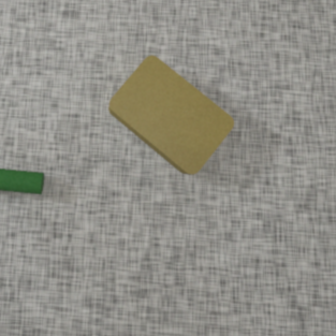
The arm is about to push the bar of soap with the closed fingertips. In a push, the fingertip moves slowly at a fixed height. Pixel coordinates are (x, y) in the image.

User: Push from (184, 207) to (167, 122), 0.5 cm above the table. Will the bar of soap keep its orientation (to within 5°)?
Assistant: No
